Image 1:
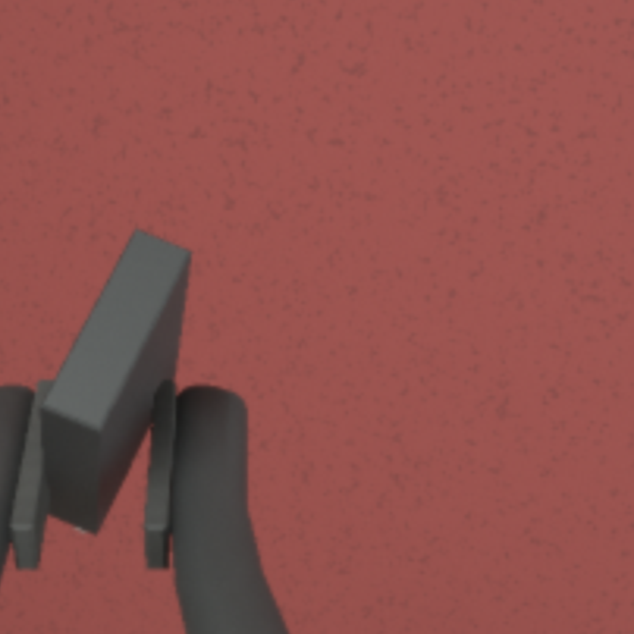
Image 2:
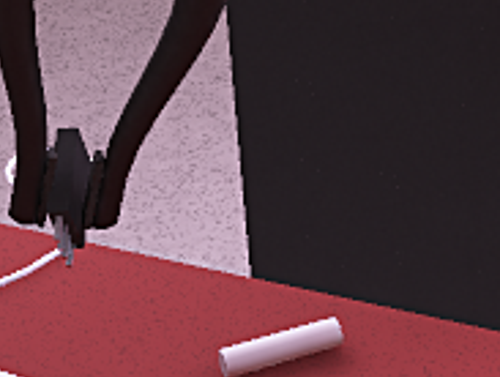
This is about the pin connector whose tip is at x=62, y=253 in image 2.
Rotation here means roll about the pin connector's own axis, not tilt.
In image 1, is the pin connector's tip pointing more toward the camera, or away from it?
away
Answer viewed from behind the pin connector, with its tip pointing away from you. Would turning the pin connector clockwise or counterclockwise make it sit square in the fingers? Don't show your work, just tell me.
counterclockwise
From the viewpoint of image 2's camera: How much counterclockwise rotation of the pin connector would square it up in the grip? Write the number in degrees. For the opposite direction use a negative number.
-22
